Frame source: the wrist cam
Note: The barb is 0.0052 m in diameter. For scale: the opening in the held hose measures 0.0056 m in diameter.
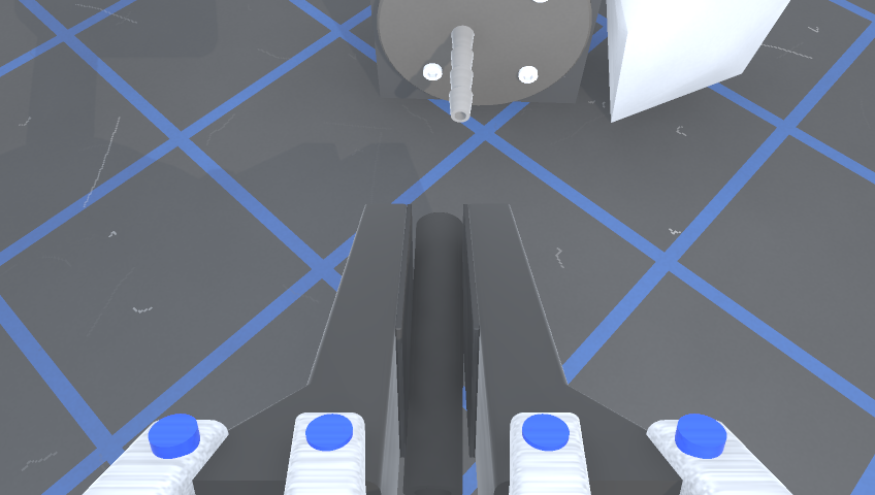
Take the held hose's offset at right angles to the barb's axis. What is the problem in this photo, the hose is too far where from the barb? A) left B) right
A
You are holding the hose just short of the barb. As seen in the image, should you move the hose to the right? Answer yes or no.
Yes
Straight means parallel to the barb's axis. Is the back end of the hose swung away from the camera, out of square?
No
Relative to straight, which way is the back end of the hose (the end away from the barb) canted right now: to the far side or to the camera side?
Camera side
